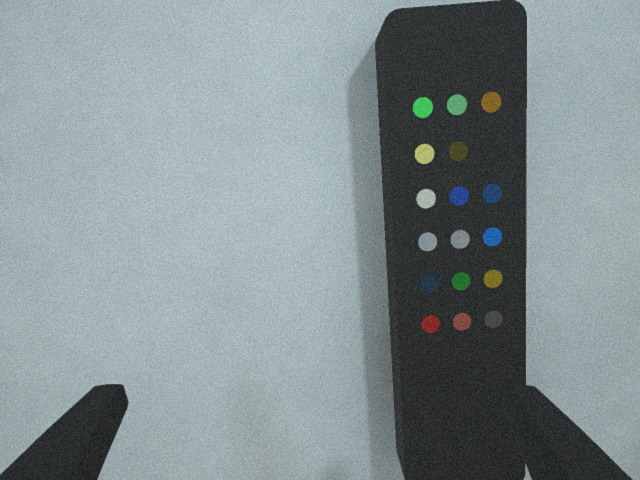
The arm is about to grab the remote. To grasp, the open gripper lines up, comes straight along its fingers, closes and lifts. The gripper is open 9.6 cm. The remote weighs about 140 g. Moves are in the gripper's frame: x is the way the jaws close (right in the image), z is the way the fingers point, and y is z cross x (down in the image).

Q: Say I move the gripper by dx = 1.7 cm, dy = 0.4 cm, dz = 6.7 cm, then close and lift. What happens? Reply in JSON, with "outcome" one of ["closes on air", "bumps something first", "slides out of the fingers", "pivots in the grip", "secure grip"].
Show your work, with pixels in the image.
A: Open fingertips: [238, 264] and [479, 265]
Their height above the table: 1.0 cm
Way in: a finger hits the remote at [498, 290].
Answer: {"outcome": "bumps something first"}
